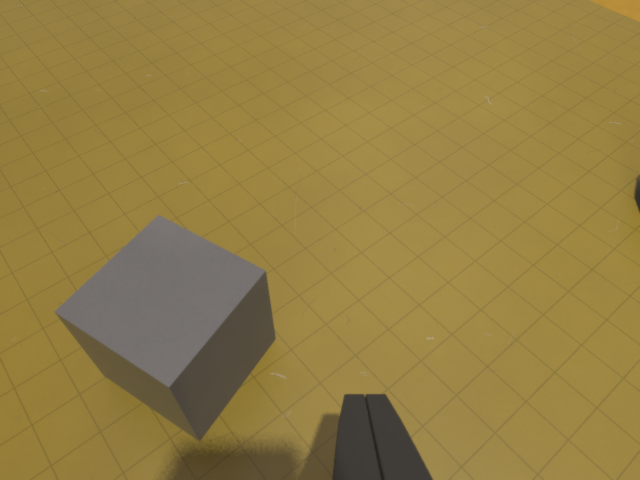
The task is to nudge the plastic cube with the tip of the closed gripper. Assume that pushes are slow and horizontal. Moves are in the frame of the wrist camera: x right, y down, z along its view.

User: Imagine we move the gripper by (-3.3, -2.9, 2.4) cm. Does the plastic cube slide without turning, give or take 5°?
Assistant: No.

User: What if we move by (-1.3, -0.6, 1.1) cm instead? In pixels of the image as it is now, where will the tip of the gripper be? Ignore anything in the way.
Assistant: (305, 386)

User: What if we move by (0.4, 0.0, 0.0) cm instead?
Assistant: (379, 426)
